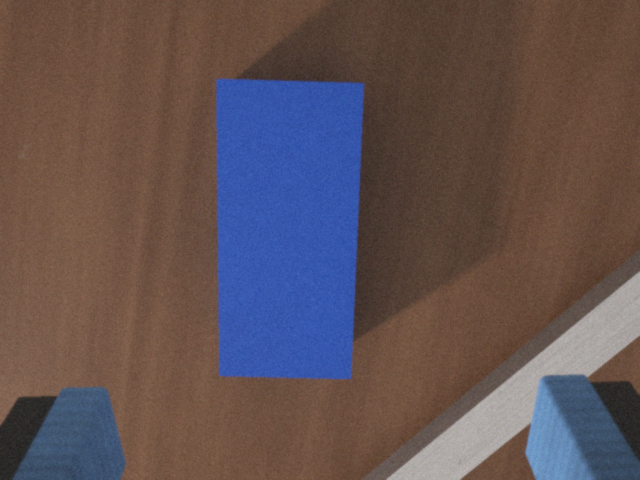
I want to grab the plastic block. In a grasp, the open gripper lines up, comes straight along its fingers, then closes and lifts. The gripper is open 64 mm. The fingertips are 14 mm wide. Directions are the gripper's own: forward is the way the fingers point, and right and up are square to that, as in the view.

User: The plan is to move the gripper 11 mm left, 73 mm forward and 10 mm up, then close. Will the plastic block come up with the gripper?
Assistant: Yes

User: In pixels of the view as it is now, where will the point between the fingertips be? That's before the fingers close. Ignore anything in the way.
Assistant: (277, 183)
